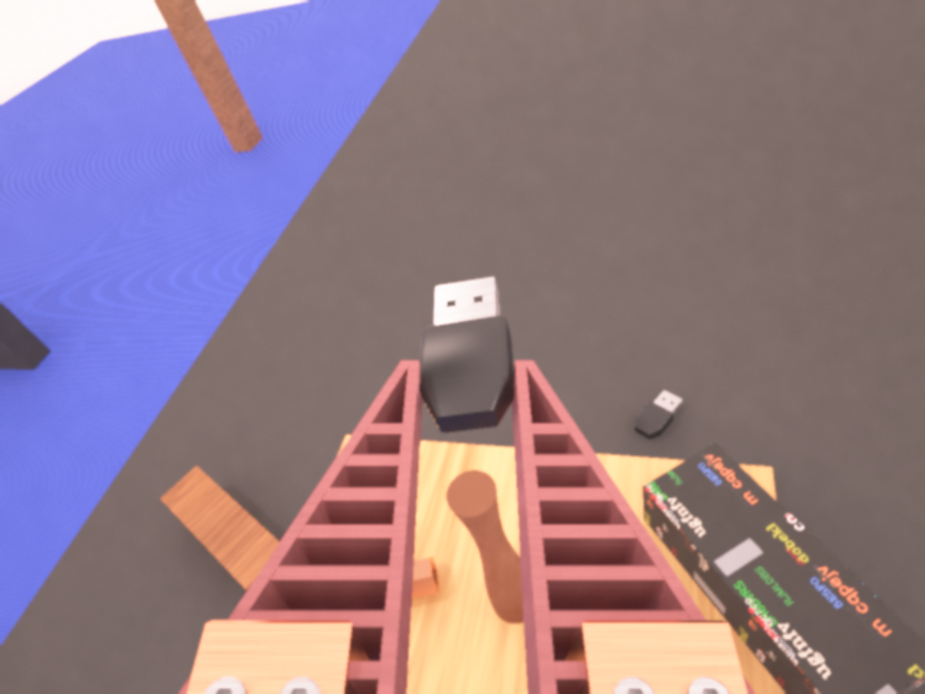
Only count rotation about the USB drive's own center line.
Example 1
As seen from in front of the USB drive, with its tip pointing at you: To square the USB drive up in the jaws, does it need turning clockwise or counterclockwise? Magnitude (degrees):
Counterclockwise, 12.7°
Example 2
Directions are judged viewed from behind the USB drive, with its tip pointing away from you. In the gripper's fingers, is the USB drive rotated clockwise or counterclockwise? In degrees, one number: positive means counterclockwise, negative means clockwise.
12.7
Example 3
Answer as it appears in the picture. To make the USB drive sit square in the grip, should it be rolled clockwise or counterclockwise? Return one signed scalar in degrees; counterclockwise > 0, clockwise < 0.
-12.7
